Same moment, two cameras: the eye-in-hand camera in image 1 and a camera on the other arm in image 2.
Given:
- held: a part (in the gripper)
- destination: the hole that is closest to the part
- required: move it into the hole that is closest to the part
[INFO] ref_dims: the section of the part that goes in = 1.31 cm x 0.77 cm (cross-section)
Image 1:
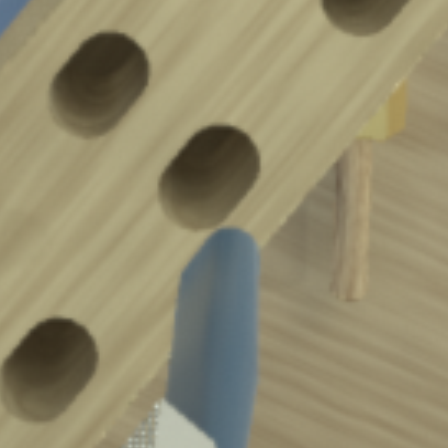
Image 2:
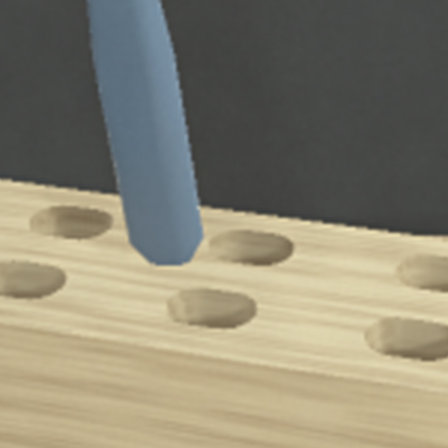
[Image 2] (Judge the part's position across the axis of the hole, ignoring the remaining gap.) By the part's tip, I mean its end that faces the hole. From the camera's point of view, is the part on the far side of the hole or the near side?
The near side
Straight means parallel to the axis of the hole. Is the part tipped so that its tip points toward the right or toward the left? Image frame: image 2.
Its tip points toward the right.
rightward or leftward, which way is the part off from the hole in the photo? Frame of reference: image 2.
leftward
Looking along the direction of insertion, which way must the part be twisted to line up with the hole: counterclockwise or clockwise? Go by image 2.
clockwise
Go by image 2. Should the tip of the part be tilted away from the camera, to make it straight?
Yes
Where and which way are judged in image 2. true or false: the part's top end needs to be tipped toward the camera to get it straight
true
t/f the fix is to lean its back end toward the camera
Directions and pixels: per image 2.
true
